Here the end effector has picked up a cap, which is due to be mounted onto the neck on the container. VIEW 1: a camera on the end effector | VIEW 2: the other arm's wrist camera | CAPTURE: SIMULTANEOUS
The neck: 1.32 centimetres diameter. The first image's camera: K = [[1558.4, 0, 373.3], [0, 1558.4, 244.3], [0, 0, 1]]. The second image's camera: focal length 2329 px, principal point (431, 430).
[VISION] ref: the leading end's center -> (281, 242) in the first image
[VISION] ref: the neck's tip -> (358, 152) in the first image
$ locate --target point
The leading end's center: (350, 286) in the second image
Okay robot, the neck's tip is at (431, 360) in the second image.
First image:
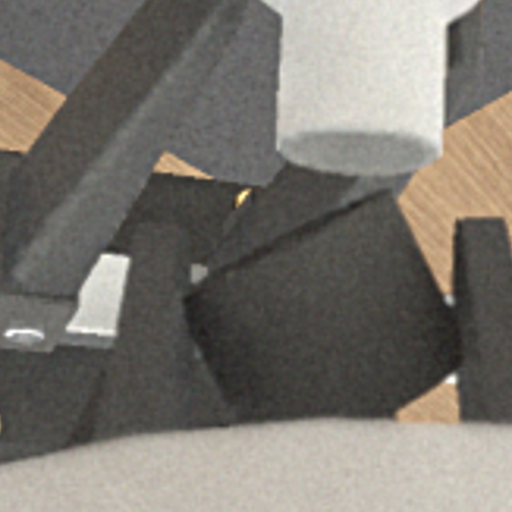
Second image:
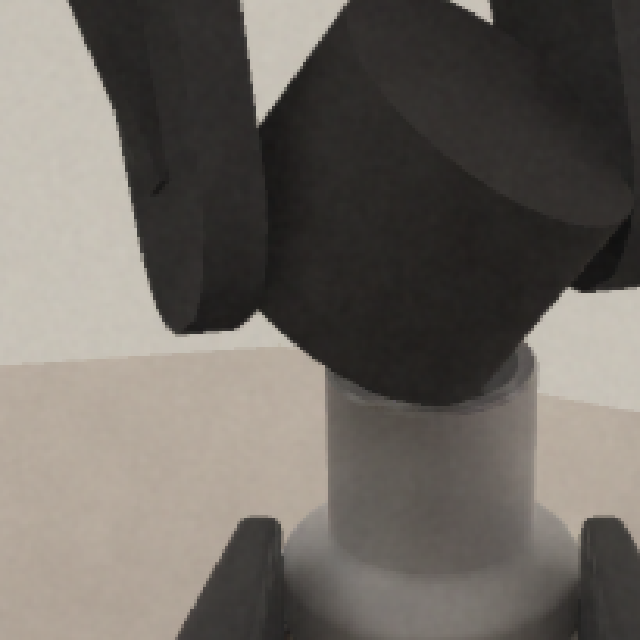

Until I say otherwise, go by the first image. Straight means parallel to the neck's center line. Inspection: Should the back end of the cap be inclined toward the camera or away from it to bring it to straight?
The back end should be inclined 18° toward the camera.

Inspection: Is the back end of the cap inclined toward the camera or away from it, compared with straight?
The back end is inclined 18° away from the camera.

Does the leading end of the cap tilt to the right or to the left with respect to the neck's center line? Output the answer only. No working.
Left

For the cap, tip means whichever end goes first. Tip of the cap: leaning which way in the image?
Left
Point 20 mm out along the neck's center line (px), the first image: (347, 403)
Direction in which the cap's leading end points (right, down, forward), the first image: [-0.45, -0.89, -0.09]
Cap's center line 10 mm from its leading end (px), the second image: (446, 162)
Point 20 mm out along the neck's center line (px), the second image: (431, 52)
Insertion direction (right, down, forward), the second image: [0.00, 0.86, 0.50]
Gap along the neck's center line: 7.1 mm
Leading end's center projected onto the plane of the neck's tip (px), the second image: (352, 392)
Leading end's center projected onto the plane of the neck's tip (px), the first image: (286, 156)
